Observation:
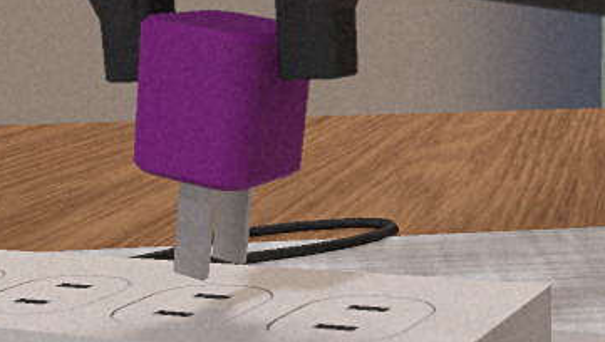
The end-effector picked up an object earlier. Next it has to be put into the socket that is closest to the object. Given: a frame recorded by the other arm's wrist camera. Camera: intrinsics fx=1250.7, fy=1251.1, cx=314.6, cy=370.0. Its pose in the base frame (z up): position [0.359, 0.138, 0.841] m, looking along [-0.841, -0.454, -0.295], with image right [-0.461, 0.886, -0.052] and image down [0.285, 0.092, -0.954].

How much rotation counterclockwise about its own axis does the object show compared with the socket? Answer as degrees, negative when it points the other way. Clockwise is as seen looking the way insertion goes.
0
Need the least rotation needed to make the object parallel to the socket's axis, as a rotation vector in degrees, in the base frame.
[11, 0, 0]
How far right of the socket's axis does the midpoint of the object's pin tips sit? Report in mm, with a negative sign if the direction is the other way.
4
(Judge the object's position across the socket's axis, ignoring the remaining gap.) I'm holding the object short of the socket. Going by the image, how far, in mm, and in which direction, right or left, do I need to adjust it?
4 mm, left
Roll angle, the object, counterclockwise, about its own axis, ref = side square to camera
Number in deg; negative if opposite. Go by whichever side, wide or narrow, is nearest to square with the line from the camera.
-31
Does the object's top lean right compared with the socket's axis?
Yes
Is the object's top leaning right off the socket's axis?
Yes
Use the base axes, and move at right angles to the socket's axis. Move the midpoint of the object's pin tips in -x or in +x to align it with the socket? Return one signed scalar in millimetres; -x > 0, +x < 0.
0
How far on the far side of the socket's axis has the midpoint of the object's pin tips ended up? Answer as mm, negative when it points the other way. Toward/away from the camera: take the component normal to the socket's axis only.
-2
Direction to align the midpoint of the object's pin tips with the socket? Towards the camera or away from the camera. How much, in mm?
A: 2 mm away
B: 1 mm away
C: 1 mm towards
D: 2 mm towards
A
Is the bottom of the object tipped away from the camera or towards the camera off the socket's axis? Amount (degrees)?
Away, 6°
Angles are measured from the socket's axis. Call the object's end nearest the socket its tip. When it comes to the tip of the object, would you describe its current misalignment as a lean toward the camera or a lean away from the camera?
Away
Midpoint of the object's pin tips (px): [210, 268]
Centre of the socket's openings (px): [193, 304]
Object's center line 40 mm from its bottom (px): [229, 37]
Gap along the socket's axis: 7 mm
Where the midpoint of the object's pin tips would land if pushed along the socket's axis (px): [213, 306]
